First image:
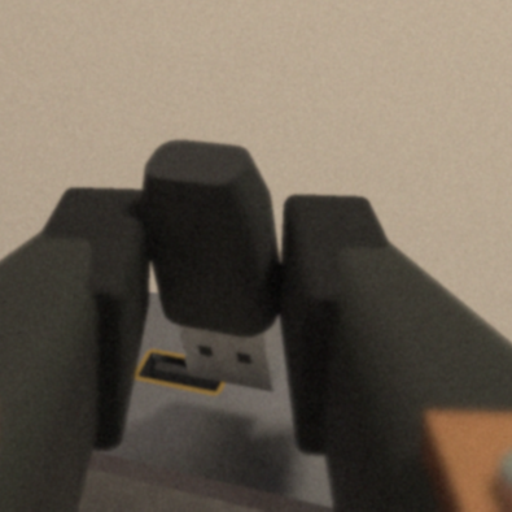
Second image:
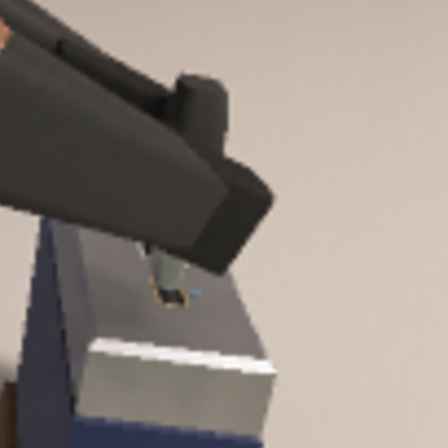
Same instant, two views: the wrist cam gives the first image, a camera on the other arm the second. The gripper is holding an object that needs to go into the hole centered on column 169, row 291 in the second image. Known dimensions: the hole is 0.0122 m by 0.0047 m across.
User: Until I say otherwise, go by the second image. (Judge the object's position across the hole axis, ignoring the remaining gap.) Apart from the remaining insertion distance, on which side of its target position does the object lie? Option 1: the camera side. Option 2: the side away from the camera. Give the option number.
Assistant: 1
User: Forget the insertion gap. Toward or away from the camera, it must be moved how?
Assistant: Away from the camera
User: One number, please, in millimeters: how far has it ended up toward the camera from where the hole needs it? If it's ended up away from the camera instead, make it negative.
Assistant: +10.6 mm
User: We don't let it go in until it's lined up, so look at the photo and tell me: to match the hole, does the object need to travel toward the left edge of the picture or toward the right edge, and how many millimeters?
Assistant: Toward the right edge, 1.3 mm
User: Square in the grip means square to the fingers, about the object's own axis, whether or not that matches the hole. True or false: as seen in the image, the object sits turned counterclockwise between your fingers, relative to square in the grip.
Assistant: False
